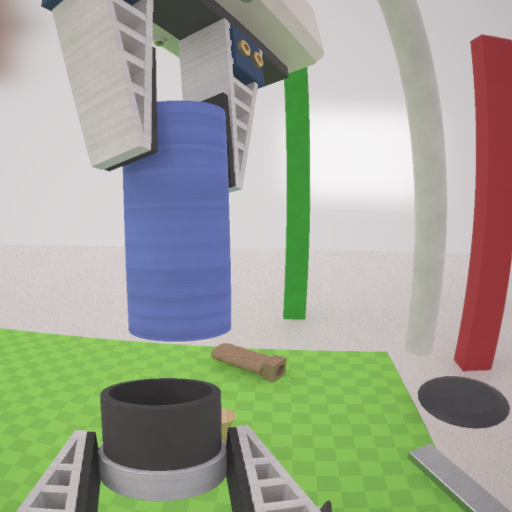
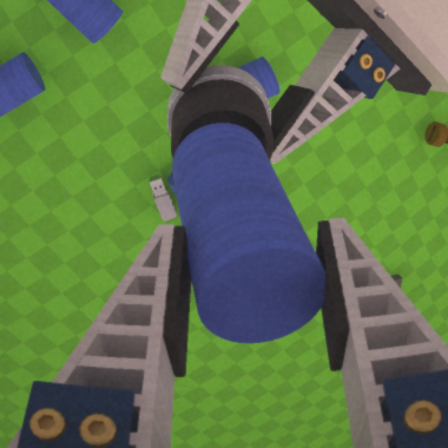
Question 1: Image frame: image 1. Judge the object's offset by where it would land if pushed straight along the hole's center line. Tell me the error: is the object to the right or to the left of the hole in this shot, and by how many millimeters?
To the right, 5.5 millimeters
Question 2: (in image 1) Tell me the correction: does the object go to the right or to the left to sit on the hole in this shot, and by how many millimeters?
To the left, 5.5 millimeters
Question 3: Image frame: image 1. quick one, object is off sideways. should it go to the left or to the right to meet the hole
to the left
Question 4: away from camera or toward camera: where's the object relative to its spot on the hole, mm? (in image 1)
toward camera, 2.6 mm
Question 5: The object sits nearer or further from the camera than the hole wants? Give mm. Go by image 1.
Nearer, 2.6 mm.
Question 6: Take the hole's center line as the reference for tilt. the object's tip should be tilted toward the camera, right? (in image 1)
yes
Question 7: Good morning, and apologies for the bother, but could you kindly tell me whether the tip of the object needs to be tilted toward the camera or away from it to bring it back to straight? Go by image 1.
Toward
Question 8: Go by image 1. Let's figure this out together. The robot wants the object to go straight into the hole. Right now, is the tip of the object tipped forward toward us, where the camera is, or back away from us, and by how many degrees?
Back away from us, 8 degrees.
